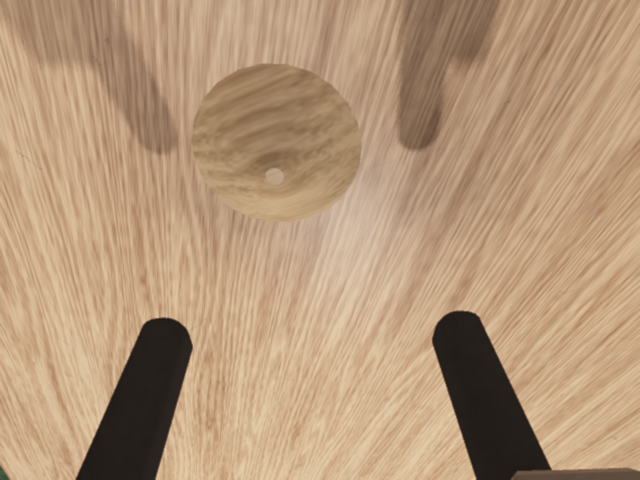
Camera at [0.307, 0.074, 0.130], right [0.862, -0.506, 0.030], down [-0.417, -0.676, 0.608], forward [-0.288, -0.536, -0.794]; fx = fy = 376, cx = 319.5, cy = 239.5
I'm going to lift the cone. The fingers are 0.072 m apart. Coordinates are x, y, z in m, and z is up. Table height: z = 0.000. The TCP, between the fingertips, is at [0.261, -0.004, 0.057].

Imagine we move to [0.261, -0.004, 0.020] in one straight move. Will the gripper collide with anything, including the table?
No

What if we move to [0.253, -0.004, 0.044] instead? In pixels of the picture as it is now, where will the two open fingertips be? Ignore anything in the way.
[183, 309] and [398, 304]

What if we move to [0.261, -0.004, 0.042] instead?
[203, 295] and [419, 290]

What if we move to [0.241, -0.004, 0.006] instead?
[184, 252] and [355, 249]

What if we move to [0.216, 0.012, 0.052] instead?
[54, 343] and [279, 337]
